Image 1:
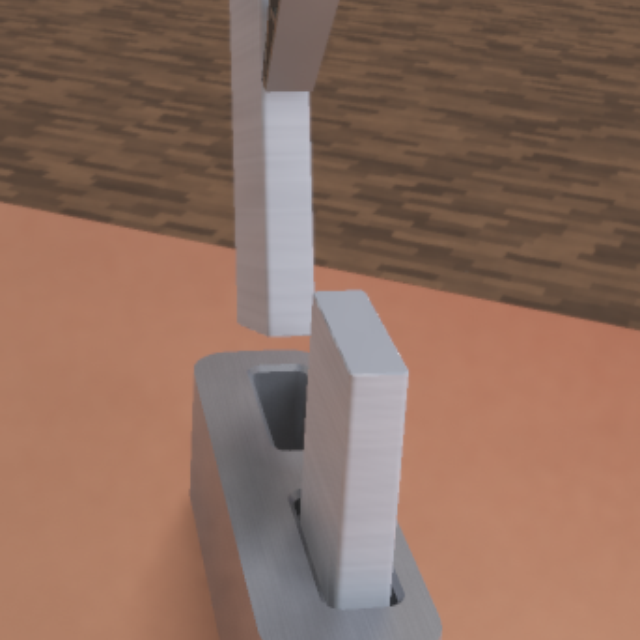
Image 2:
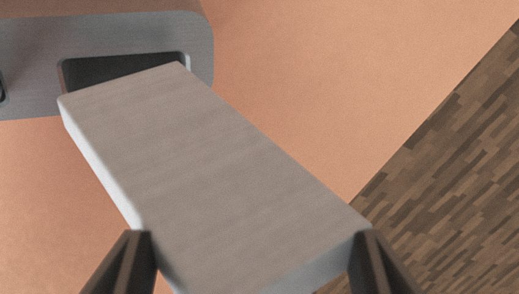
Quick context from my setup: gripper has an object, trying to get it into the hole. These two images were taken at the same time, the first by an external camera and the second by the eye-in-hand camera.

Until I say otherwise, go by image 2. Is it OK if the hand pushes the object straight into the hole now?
No. Tilt the object's rear end 21° to the left, pivoting on its tip. Twist it 3° clockwise, as seen from its rear end. Move the object 1.4 mm to the right and 5.8 mm away from the viewer. Then slide it straight in.
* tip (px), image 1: (274, 329)
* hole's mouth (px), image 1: (292, 404)
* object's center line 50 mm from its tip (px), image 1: (269, 133)
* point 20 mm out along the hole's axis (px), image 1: (296, 335)
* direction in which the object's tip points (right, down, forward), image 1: [0.03, 1.00, -0.05]
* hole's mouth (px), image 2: (127, 75)
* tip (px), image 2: (124, 93)
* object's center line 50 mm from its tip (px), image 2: (204, 181)
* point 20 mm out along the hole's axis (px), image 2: (129, 105)
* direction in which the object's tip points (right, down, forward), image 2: [-0.58, -0.51, 0.63]
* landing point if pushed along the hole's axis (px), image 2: (121, 61)
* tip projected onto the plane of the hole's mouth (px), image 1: (270, 407)
